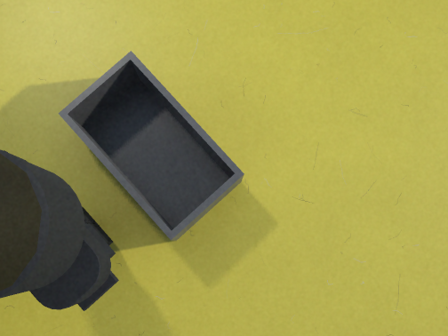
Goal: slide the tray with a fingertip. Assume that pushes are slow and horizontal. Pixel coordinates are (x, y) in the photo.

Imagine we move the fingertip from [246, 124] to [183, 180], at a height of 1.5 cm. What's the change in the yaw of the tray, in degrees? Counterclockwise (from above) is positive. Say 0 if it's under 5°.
-23
